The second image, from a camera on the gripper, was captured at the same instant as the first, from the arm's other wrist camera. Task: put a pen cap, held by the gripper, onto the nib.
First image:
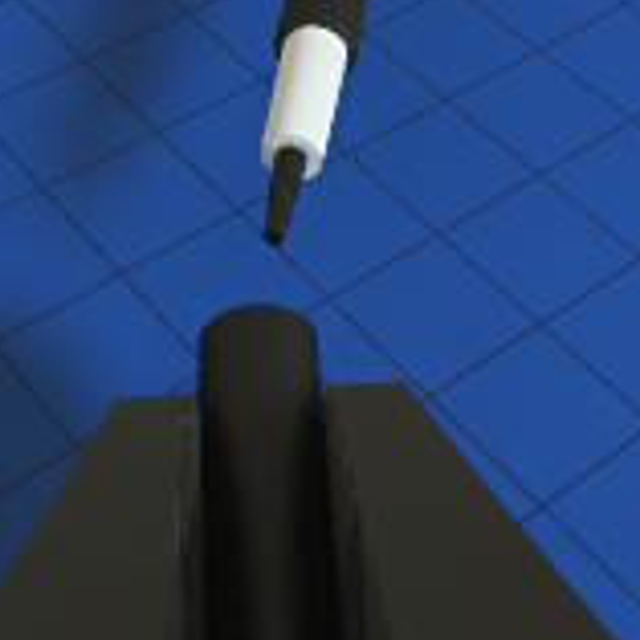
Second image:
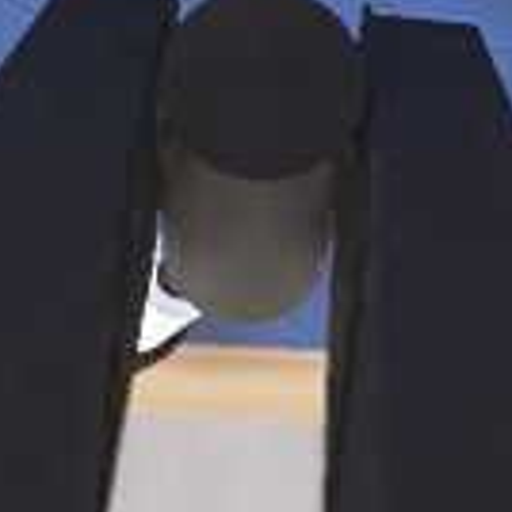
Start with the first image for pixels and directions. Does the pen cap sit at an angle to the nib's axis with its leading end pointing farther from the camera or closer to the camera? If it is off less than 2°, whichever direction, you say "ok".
ok
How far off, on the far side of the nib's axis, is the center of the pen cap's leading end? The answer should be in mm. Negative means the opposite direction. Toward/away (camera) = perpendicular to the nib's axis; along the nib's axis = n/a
-1.8
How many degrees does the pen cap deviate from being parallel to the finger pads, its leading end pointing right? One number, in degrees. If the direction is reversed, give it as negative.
0
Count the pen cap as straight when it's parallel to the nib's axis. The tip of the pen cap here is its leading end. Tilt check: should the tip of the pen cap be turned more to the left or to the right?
right
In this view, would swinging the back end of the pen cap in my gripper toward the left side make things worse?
No
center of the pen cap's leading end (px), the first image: (257, 339)
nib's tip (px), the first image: (273, 238)
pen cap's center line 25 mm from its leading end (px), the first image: (272, 605)
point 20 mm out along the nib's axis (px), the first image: (235, 406)
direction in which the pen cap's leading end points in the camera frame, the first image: [-0.05, -0.63, 0.77]
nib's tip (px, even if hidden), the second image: (213, 252)
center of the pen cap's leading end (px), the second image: (245, 242)
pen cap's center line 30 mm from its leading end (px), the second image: (259, 107)
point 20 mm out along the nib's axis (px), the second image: (285, 203)
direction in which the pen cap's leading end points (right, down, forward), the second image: [-0.08, 0.30, 0.95]
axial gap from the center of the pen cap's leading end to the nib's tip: 13.8 mm
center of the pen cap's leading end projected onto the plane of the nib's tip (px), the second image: (198, 274)
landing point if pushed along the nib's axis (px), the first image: (282, 227)
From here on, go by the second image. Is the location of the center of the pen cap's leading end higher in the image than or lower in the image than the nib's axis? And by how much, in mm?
lower, 1.5 mm
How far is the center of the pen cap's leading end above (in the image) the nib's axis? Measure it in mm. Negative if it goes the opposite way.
-1.5
